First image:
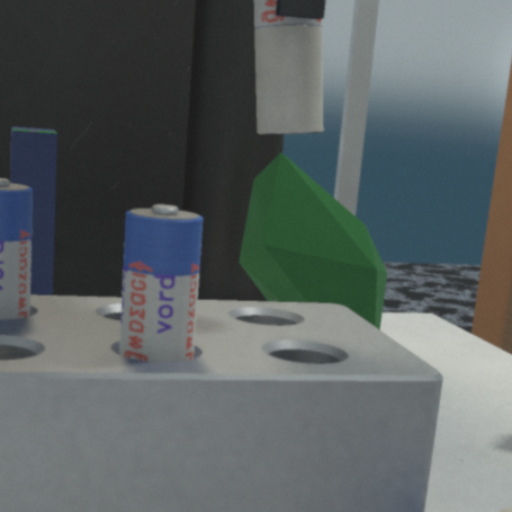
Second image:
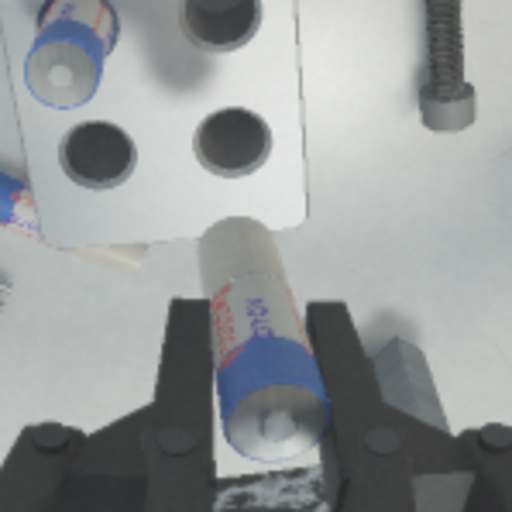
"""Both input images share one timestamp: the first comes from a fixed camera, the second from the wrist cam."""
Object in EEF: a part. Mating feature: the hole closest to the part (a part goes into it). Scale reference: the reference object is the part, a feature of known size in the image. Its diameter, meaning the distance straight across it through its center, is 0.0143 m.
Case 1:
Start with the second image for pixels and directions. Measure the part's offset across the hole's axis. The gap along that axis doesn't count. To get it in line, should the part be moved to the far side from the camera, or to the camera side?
To the camera side, 1.2 mm.
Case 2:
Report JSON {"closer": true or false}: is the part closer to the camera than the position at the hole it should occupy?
{"closer": false}
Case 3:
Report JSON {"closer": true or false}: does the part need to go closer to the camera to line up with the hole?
{"closer": true}
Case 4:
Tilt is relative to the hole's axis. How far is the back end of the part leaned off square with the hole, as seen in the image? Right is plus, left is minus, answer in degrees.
3.9°
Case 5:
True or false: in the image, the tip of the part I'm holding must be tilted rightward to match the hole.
True
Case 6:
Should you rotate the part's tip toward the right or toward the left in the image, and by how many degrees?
Toward the right, 3.9°
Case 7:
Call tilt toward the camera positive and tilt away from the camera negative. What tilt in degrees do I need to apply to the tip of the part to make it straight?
+5.5°
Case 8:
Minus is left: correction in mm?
1.5 mm
